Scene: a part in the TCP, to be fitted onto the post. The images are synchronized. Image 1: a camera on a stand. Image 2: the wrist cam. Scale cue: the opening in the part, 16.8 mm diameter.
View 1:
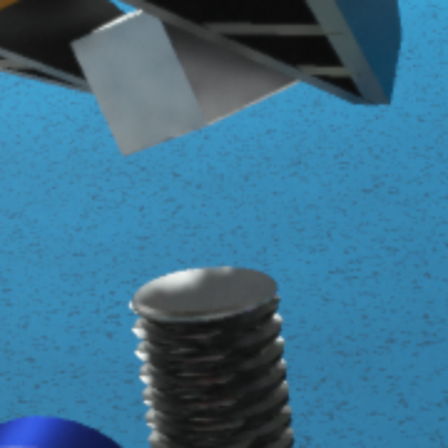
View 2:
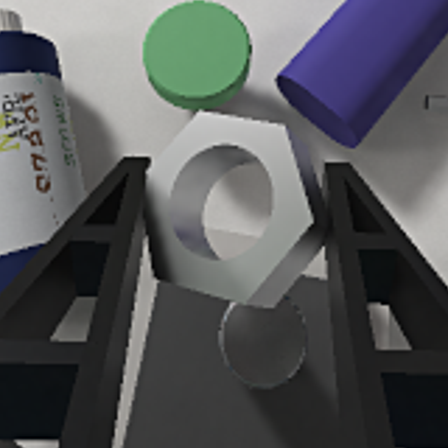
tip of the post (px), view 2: [263, 336]
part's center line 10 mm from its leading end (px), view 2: [228, 204]
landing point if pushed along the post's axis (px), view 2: [247, 229]
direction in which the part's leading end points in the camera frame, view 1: [0.41, 0.90, 0.12]
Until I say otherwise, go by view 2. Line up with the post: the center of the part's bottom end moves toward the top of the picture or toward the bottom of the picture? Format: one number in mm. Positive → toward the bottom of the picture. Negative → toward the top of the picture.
17.7
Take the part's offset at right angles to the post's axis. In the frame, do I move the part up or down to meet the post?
down
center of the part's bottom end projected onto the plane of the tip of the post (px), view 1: [258, 236]
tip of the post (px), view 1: [203, 288]
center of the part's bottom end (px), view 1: [243, 100]
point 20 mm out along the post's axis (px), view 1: [181, 104]
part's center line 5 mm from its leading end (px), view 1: [224, 58]
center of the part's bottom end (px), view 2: [249, 214]
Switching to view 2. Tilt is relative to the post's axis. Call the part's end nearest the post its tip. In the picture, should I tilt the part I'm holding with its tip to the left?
Yes
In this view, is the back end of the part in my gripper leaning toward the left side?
Yes
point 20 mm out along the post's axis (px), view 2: [269, 332]
